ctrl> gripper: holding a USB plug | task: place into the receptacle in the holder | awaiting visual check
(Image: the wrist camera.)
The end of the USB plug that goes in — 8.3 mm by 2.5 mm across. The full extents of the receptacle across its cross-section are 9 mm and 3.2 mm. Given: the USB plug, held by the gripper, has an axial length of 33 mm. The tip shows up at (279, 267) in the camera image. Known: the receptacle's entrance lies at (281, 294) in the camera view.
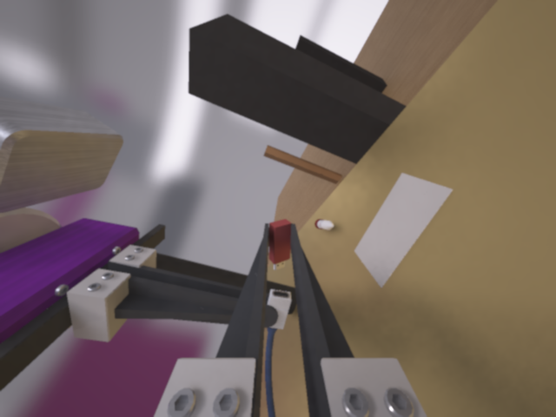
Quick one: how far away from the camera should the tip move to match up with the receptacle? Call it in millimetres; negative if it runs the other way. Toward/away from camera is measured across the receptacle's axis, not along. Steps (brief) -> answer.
Tip at (279, 267), receptacle at (281, 294)
Gap along the axis ≈ 4.8 mm
Pushed straight in, it lands at (277, 273)
Its miss has a component of 19.0 px farther from the camera
Scale that way ≈ 1.06 px/mm
Offset = 19.0 / 1.06 = 17.9 mm
Answer: -17.9

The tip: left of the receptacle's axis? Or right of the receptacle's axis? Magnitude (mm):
5.2 mm left

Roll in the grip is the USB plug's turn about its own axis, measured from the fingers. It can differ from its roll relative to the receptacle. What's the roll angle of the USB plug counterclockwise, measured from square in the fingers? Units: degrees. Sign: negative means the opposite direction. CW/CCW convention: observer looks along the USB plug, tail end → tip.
30

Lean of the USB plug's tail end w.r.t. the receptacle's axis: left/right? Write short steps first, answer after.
Tip at (279, 267)
30 mm back along its center line: (280, 228)
If it were straight, that would be at (288, 227)
The difference has a component of 8.2 px left
At about 1.63 px/mm, that's 8.2 / 1.63 = 5.0 mm
Its tail end leans asin(5.0 / 30) = 10° that way, so its tip points right
Answer: Left

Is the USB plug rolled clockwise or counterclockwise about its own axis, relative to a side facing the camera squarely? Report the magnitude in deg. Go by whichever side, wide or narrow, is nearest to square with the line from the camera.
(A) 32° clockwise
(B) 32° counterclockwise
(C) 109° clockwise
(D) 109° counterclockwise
B

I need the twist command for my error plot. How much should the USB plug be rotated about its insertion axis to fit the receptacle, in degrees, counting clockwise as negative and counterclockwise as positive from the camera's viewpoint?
-30°

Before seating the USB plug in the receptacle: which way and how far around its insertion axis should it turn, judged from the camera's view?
clockwise 30°

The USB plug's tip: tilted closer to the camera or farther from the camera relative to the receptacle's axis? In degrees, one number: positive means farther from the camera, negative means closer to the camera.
5

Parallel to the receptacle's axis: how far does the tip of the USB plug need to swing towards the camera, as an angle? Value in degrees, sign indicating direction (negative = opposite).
5
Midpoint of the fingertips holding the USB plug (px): (279, 230)
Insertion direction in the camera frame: [-0.20, 0.92, 0.33]
